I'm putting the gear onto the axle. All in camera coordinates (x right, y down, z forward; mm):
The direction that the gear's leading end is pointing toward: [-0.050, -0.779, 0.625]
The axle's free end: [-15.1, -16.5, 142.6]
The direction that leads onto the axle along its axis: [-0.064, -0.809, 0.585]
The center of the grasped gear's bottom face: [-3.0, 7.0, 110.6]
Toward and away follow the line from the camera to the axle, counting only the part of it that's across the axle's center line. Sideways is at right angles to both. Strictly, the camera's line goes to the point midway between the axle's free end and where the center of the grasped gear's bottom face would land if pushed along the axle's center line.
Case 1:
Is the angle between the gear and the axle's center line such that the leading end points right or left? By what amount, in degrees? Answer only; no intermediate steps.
right, 1°
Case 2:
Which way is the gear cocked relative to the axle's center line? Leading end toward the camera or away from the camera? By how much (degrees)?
away, 3°
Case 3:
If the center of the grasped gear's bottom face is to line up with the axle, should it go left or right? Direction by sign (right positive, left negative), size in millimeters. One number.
-9.2
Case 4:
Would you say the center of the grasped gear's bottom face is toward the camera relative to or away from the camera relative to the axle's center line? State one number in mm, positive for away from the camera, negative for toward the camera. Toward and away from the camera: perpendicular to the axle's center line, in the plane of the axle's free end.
-12.5
